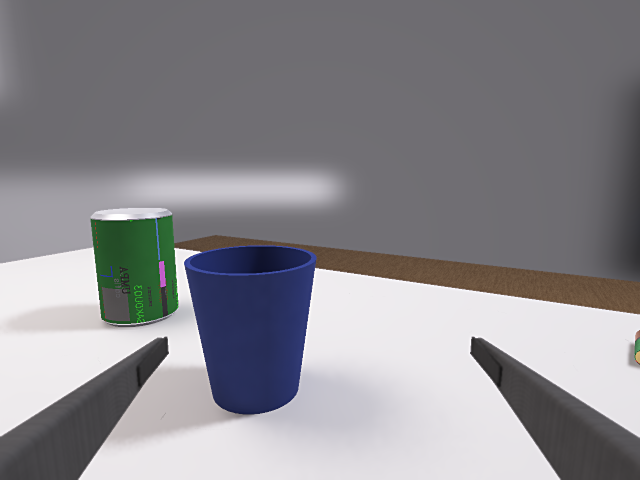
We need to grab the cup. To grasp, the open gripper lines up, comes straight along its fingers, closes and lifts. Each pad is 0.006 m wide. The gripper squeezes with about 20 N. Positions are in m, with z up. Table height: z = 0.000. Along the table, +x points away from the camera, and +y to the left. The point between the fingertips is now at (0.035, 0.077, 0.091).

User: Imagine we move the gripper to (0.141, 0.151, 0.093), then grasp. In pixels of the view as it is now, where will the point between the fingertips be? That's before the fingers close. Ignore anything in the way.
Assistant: (199, 263)

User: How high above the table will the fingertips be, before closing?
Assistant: 0.093 m

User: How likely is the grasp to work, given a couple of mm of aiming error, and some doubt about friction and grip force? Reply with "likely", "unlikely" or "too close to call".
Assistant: unlikely

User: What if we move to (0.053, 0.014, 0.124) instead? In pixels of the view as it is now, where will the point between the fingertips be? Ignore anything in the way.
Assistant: (486, 241)

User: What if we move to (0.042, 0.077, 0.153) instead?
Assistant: (319, 162)

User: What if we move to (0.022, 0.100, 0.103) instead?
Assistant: (242, 325)

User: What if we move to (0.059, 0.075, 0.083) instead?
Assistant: (323, 336)
